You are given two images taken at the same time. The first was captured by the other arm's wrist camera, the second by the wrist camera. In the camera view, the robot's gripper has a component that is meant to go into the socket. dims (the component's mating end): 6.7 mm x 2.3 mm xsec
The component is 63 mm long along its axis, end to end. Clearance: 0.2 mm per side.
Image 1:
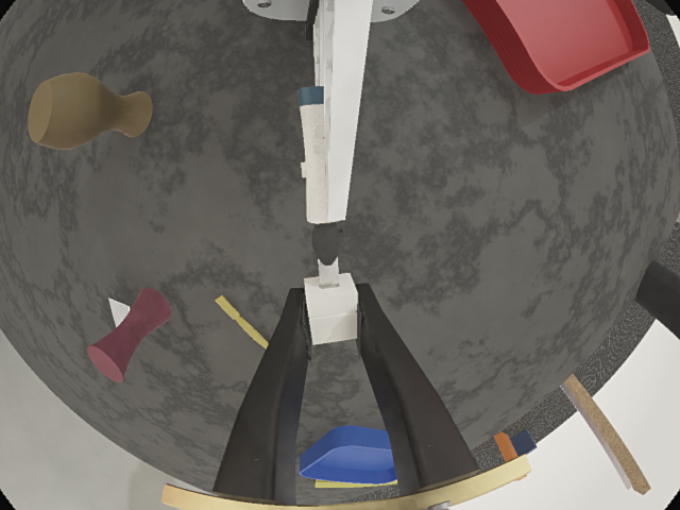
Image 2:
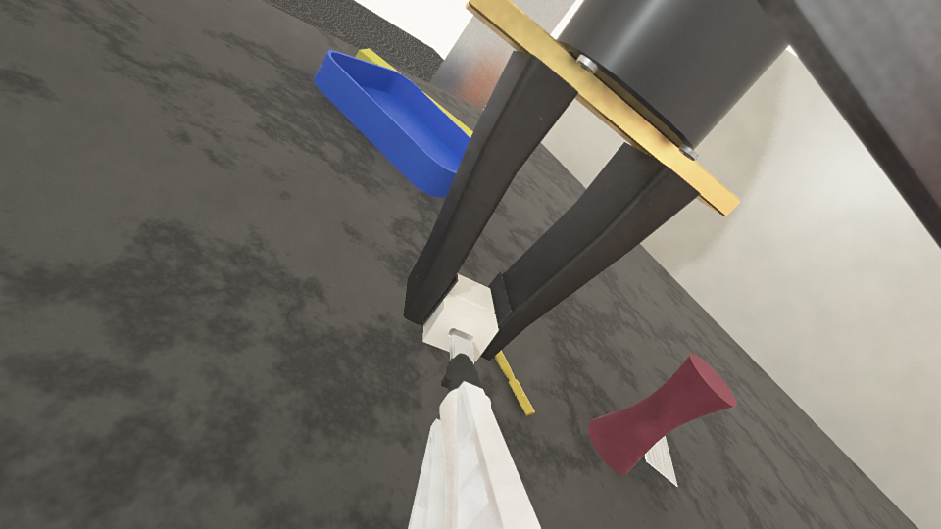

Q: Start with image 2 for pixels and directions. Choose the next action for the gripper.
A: It's lined up and straight, so guide it straight in.
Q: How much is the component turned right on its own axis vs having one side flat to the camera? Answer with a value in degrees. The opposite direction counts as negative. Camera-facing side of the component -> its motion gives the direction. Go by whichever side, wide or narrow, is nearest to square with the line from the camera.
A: +32
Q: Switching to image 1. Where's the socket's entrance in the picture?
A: (329, 285)
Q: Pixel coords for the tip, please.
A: (329, 280)
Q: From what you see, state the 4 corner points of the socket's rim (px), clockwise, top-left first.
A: (319, 284), (338, 282), (339, 286), (320, 288)
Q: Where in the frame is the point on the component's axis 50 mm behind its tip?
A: (319, 131)
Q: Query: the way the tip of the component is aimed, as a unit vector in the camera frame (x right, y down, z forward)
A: [0.04, 0.88, 0.47]
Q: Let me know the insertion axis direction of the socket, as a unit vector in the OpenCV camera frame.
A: [0.04, 0.88, 0.48]
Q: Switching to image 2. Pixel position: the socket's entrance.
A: (460, 336)
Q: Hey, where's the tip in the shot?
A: (460, 340)
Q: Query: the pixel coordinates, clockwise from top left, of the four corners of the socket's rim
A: (452, 328), (473, 337), (469, 343), (447, 335)
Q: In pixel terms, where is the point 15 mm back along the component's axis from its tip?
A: (463, 379)
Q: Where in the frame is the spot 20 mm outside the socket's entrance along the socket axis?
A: (464, 387)
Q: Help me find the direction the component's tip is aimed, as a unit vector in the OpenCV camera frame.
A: [-0.06, -0.49, 0.87]
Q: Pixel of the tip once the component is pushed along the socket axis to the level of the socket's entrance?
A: (460, 336)
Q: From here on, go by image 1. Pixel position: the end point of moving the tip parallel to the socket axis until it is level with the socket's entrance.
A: (329, 285)
